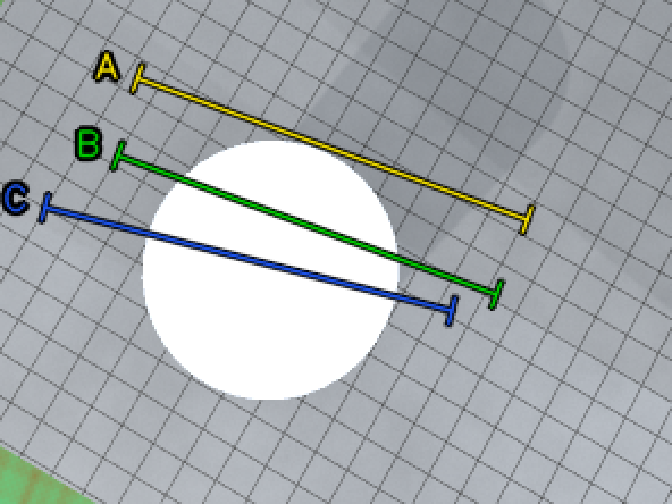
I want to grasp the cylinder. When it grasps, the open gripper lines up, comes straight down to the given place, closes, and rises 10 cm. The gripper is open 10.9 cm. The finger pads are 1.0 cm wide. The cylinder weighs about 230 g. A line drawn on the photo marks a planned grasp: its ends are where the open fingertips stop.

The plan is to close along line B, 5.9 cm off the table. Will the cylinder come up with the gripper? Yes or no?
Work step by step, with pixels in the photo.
Open fingertips: (117, 155) and (496, 294)
Way in: clear.
The fingers overlap it by 3.7 cm from their tips.
Width at the pads: 5.6 cm
Once gripped, the pads press on it about 10° from head-on.
Weight: about 230 g
Center of mass: (292, 259), 1.1 cm horizontally from the middle of where it's gripped
The pads can hold that.
Answer: Yes
